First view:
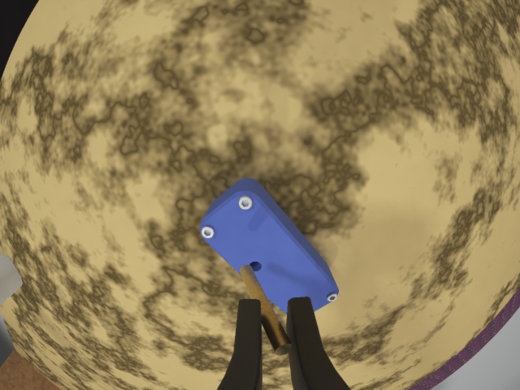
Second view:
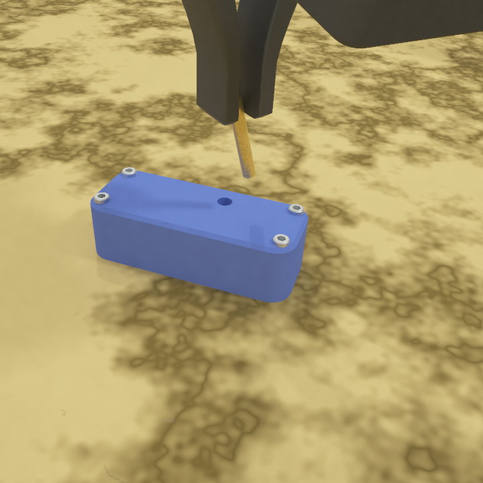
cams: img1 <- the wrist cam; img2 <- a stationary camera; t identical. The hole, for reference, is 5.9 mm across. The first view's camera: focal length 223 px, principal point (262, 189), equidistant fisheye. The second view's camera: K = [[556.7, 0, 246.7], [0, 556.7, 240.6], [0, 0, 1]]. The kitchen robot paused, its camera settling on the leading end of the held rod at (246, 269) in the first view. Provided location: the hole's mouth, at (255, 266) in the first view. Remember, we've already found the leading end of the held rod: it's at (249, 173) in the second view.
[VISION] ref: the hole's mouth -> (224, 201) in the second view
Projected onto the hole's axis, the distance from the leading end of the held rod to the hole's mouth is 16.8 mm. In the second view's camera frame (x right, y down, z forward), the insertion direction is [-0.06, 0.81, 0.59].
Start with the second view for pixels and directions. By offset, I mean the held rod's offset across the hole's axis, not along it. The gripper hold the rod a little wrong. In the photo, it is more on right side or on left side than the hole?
Right side
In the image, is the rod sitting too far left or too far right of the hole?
Right
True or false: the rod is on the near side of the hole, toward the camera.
True
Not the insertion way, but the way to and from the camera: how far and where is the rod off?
7.2 mm too close to the camera
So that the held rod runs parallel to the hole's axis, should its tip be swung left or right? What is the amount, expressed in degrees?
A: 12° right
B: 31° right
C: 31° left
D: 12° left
D
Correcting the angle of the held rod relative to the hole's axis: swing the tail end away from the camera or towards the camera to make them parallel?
away
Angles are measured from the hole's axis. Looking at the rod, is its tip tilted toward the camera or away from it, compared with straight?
away
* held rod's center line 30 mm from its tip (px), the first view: (271, 325)
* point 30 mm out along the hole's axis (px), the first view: (254, 313)
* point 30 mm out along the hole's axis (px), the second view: (227, 129)
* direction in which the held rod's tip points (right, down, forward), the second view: [0.15, 0.67, 0.73]
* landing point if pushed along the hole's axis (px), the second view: (246, 212)
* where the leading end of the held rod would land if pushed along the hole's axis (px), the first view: (248, 247)
